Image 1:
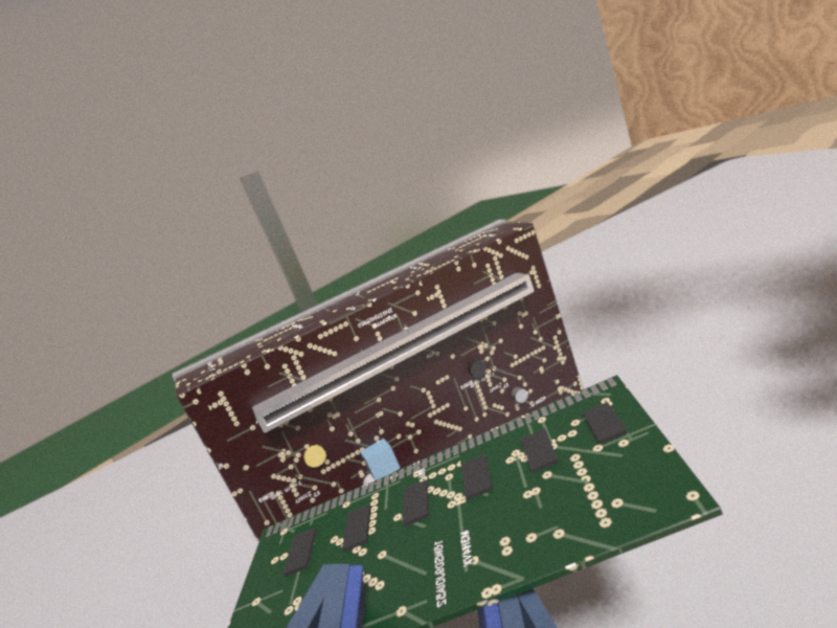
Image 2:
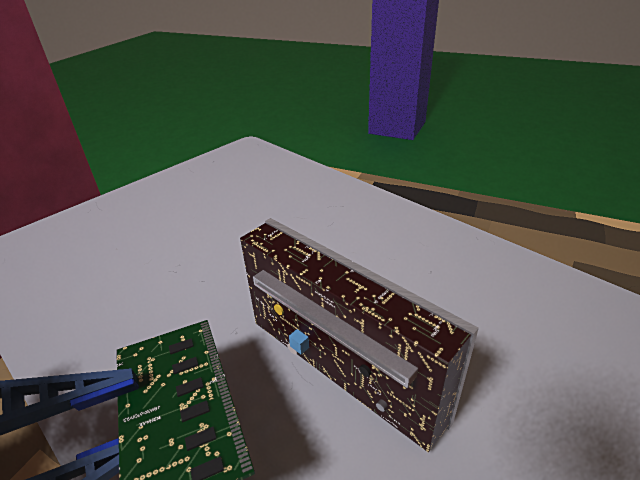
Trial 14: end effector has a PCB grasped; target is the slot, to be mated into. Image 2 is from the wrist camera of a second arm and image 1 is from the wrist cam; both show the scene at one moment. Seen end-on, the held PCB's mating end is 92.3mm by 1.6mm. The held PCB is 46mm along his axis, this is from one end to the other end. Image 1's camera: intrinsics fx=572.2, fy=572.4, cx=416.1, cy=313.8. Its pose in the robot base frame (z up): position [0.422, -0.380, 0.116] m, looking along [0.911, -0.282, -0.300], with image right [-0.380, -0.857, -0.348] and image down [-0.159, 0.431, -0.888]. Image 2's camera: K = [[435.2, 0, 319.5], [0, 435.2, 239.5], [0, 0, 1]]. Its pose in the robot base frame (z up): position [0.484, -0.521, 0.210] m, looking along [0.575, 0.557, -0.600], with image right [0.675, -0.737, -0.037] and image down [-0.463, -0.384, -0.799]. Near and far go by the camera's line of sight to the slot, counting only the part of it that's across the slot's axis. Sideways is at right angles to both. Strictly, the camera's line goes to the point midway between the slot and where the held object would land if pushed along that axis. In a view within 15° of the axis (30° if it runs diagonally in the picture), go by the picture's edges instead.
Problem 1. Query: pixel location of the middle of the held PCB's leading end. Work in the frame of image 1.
[432, 457]
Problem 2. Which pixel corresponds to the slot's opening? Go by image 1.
[405, 348]
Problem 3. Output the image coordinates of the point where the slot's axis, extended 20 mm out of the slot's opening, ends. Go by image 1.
[432, 363]
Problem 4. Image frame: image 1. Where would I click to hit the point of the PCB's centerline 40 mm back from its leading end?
[439, 591]
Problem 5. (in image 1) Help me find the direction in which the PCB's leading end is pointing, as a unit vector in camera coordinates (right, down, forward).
[0.00, -0.33, 0.94]
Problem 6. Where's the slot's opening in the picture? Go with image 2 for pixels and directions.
[320, 325]
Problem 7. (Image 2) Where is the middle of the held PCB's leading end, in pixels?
[226, 382]
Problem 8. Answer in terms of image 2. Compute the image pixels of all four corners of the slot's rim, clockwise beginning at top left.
[256, 280], [402, 377], [402, 382], [257, 284]
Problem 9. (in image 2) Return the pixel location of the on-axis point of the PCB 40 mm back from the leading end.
[133, 417]
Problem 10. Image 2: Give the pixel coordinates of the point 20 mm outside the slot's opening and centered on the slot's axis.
[290, 351]
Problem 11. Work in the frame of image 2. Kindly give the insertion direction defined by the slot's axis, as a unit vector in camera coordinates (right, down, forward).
[0.67, -0.46, 0.57]
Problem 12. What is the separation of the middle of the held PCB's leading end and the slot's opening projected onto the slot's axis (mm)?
45.2 mm
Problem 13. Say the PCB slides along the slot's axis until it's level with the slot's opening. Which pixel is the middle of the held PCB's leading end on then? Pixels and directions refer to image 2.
[298, 323]
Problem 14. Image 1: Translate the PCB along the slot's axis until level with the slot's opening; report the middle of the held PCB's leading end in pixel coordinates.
[373, 400]
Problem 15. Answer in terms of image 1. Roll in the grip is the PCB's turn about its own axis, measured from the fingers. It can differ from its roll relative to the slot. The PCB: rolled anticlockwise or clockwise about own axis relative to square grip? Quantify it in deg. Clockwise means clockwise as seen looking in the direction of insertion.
Anticlockwise, 26°
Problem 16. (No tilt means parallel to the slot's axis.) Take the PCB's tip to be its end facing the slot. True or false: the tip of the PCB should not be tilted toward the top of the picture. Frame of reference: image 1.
True
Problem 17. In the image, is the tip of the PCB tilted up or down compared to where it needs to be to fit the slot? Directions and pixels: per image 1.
up
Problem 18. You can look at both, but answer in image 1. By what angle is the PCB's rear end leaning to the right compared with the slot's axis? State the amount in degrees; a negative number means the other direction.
-22
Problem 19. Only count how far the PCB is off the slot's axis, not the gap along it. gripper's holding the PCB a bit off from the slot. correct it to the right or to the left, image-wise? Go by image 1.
to the right
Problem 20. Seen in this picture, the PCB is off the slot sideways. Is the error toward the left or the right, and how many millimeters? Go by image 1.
Toward the left, 10.8 mm
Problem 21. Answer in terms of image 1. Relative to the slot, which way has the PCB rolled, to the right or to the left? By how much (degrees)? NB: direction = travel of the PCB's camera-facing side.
Left, 7°
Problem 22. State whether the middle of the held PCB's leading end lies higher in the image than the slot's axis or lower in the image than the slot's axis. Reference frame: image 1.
Lower
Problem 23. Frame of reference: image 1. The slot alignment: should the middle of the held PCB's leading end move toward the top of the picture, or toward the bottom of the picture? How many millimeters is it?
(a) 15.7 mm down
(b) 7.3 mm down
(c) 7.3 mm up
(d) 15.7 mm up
d
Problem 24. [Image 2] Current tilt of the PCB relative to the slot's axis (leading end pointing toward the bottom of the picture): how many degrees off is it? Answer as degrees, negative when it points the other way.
19
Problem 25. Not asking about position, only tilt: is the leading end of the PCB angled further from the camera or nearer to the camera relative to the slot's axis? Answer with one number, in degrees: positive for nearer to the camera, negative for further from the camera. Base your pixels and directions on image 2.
14
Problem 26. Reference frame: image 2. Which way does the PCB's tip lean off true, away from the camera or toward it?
Toward
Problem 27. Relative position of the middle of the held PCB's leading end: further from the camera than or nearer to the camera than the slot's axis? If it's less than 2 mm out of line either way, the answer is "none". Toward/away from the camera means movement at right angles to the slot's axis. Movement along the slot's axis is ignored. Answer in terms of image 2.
Further
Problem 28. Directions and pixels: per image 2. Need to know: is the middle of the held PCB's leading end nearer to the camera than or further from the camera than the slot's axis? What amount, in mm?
Further, 17.5 mm
